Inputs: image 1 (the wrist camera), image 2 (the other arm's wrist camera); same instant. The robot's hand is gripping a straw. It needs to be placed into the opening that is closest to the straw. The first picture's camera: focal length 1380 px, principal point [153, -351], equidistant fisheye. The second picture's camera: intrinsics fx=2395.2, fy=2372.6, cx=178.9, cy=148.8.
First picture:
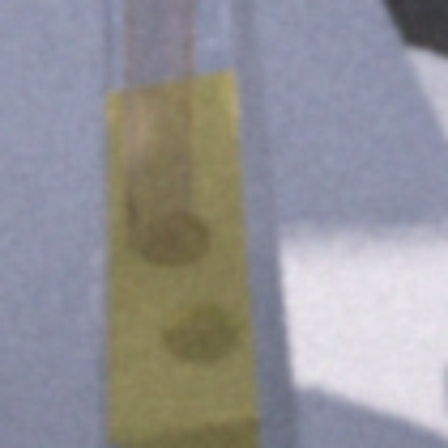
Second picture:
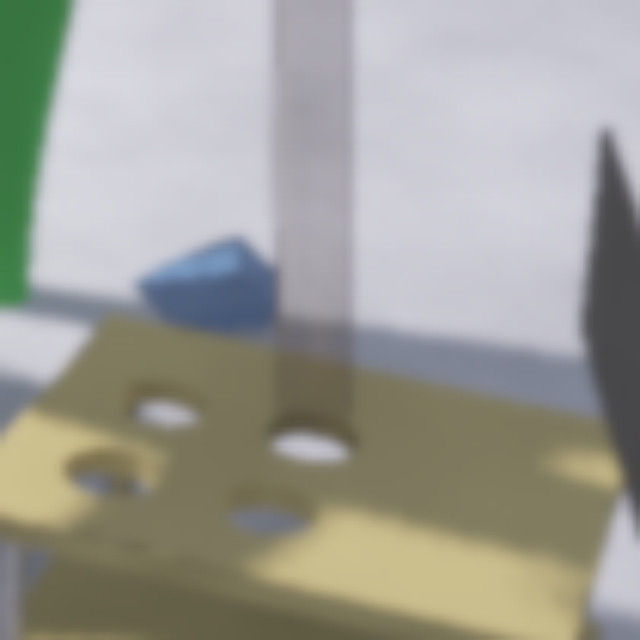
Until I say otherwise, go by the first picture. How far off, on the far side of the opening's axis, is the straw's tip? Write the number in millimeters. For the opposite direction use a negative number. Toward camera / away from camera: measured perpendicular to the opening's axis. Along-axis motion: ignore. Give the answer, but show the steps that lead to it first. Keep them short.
The first picture: lower end at [157, 238], opening at [174, 239]
The second picture: lower end at [313, 411], opening at [312, 435]
Let g be the gap along the axis, d the offset away from the first picture's camera, and s the offset to the right in the first picture
s ≈ -2.7 mm
In the first picture it looks 0.4 mm out along the axis: 0.65 g + 0.76 d + 0.01 s = 0.4
In the second picture it looks 3.0 mm out along the axis: 0.88 g - 0.15 d - 0.45 s = 3.0
Solving: g = 1.9 mm, d = -1.0 mm
Answer: -1.0
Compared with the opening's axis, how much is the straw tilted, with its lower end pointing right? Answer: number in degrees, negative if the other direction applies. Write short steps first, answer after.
Lower end at [157, 238]
30 mm back along its center line: [158, 119]
If it were straight, that would be at [142, 106]
The difference has a component of 14.8 px right
At about 7.07 px/mm, that's 14.8 / 7.07 = 2.1 mm
Its rear end leans asin(2.1 / 30) = 4° that way, so its lower end points left
Answer: -4
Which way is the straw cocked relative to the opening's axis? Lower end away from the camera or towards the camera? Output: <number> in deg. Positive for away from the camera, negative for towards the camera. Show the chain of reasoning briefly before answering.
If it were straight, the straw would be seen about 40° from end-on
It's seen about 35° from end-on
Its rear end leans 40 - 35 = 5° towards the camera, so its lower end points away from the camera
Answer: 5
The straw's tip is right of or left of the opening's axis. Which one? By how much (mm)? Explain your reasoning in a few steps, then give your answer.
Lower end at [157, 238], opening at [174, 239]
Gap along the axis ≈ 1.9 mm
Pushed straight in, it lands at [158, 246]
Its miss has a component of 16.9 px left
Scale that way ≈ 6.37 px/mm
Offset = 16.9 / 6.37 = 2.7 mm
Answer: 2.7 mm left
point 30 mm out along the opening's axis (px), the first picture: [161, 108]
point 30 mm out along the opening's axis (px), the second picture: [340, 214]
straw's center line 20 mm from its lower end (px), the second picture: [313, 267]
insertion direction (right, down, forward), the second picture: [-0.09, 0.93, 0.37]
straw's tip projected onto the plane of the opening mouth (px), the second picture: [312, 424]
